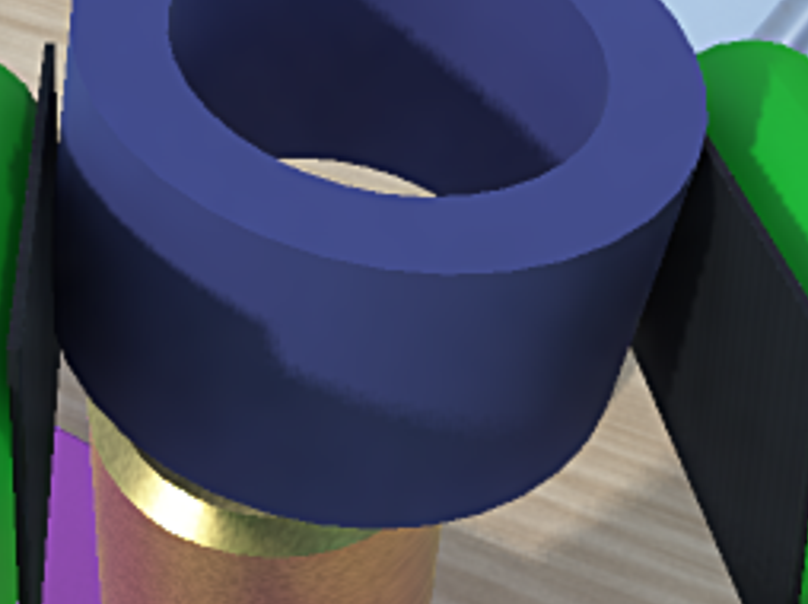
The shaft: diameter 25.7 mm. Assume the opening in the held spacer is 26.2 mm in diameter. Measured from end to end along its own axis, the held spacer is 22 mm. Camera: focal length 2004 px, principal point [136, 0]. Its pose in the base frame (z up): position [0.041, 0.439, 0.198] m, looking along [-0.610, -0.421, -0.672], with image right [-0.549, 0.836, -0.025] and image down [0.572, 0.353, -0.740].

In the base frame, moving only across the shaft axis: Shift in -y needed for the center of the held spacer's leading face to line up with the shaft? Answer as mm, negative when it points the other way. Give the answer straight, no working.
3.5

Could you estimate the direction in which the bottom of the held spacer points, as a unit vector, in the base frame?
[0.12, -0.06, -0.99]

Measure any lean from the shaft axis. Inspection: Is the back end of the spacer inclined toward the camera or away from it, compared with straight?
The back end is inclined 5° away from the camera.

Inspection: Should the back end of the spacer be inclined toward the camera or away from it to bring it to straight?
The back end should be inclined 5° toward the camera.

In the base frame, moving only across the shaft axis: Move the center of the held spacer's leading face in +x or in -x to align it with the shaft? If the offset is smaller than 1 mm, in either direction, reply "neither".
+x

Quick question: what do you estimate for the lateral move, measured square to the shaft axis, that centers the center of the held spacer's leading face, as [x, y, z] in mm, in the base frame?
[1.4, -3.5, 0.0]

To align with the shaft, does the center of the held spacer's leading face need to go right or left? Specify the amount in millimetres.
left, 3.7 mm

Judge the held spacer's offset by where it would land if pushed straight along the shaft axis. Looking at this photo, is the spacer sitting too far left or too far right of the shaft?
It's sitting too far right.

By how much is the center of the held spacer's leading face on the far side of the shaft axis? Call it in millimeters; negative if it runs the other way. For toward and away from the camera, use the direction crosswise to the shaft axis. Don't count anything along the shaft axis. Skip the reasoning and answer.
-0.4

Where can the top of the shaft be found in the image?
[271, 380]

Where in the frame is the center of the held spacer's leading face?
[330, 295]

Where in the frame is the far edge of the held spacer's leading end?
[334, 108]

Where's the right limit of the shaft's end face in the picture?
[430, 390]

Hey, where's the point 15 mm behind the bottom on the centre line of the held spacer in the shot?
[368, 125]

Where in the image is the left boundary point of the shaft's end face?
[114, 370]

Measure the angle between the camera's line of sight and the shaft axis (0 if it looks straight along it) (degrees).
37°

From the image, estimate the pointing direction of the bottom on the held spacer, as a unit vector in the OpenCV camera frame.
[-0.10, 0.78, 0.62]

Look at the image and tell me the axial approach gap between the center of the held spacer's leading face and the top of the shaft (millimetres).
10.1 mm

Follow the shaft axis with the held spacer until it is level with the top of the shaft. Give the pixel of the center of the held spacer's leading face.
[325, 388]

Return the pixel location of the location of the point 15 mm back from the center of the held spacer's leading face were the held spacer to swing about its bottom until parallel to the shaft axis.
[340, 136]
